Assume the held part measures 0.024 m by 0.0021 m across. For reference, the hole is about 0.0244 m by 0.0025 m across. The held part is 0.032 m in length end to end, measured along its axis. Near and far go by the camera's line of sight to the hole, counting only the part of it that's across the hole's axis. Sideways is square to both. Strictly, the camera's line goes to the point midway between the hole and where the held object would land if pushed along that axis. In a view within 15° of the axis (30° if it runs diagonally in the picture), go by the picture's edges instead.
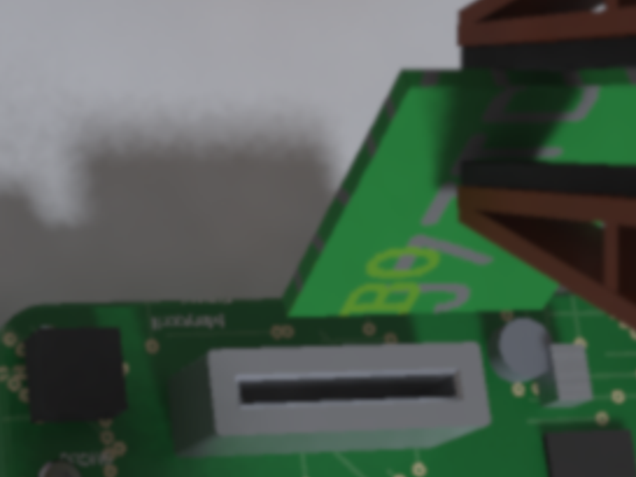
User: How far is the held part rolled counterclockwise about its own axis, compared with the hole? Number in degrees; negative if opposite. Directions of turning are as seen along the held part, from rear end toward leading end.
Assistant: 0.0
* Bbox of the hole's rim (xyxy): [240, 372, 459, 403]
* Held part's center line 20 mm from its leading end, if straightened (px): (517, 246)
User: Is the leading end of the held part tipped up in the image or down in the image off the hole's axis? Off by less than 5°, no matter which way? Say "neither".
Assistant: Down
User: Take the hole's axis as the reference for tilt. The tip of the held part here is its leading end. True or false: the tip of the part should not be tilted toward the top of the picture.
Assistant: False
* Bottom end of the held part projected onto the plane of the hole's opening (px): (260, 388)
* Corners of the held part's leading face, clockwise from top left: (281, 297), (534, 290), (541, 310), (286, 318)
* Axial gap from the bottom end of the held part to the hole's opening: 38.4 mm
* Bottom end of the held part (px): (412, 304)
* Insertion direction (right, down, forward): [-0.22, 0.31, 0.92]
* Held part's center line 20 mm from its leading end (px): (494, 169)
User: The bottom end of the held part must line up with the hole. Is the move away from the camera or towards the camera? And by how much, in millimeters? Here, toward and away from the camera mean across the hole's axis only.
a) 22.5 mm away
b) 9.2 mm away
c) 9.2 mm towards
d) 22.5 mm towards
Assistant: b
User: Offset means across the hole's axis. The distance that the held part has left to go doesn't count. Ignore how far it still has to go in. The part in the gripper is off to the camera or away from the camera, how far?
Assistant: To the camera, 9.2 mm.
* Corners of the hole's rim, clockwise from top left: (240, 379), (455, 372), (459, 396), (242, 403)
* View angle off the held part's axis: 39.5°
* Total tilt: 19.6°
